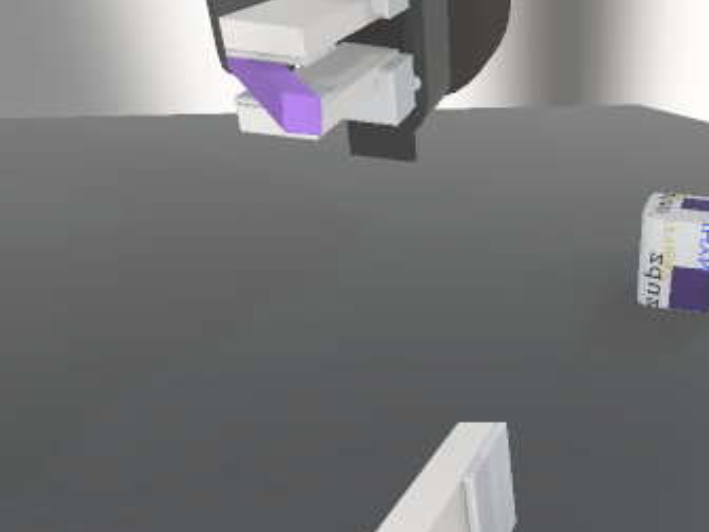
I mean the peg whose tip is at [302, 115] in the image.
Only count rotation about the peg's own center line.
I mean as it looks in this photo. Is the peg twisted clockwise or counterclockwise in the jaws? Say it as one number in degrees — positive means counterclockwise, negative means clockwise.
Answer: -7
